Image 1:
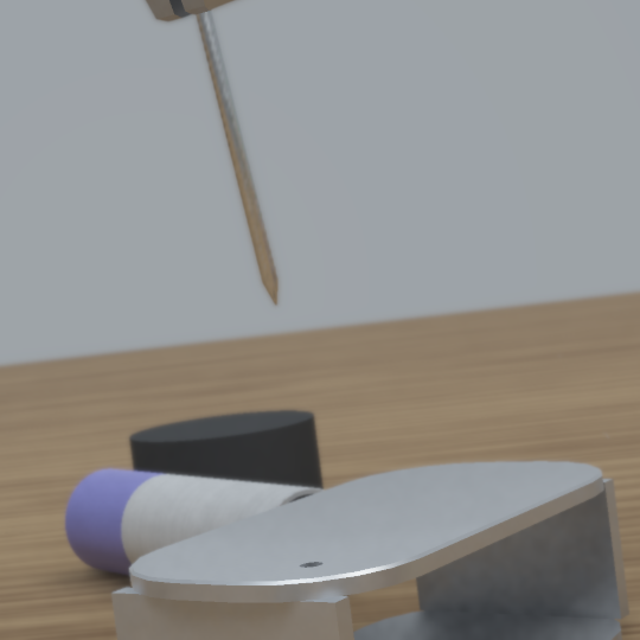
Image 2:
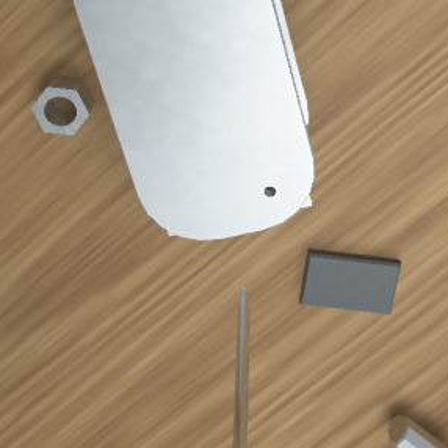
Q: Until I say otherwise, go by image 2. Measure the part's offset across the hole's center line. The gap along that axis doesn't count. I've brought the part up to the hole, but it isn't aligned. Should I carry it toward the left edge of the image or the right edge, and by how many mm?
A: The right edge, 5.2 mm

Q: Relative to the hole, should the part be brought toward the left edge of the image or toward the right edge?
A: It should be brought toward the right edge.

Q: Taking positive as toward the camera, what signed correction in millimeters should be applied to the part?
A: -4.1 mm

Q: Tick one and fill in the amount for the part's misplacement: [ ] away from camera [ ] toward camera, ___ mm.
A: Toward camera, 4.1 mm

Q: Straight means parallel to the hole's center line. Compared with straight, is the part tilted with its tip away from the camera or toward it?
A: It's tilted with its tip toward the camera.
